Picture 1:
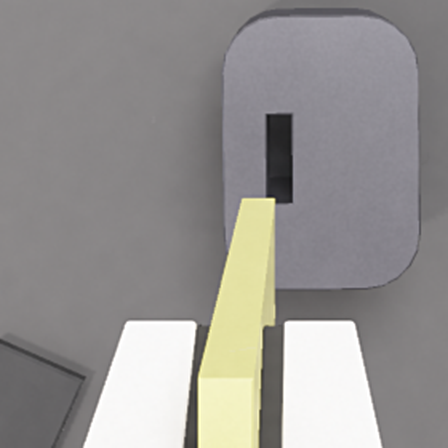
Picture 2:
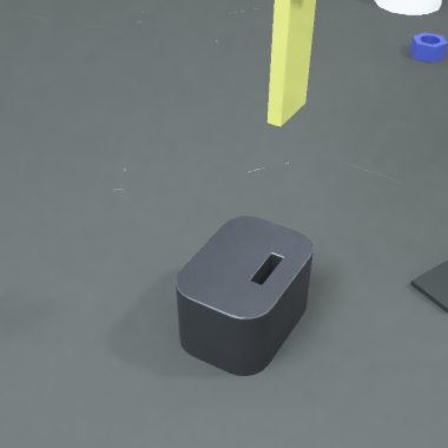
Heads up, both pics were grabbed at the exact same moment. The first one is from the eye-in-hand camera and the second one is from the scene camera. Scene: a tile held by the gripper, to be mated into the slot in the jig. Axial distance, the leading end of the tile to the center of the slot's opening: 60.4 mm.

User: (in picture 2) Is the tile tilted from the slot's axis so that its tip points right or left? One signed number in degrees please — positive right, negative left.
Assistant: -1
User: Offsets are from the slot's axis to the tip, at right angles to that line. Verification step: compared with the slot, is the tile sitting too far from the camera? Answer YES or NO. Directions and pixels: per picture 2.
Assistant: YES
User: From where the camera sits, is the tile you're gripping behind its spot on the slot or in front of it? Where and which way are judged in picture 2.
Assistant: Behind
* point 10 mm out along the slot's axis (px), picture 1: (278, 169)
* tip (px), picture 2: (286, 113)
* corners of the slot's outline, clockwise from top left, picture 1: (266, 114), (291, 114), (292, 203), (267, 204)
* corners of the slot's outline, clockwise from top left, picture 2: (271, 252), (283, 257), (261, 284), (249, 279)
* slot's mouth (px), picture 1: (279, 159)
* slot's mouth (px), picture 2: (266, 268)
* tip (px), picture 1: (258, 258)
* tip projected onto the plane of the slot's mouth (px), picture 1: (268, 175)
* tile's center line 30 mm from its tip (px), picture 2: (295, 10)
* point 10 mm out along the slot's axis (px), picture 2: (268, 246)
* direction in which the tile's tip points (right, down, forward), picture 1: [0.00, -0.02, 1.00]
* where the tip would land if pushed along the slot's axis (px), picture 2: (276, 265)
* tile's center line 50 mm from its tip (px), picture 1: (238, 399)
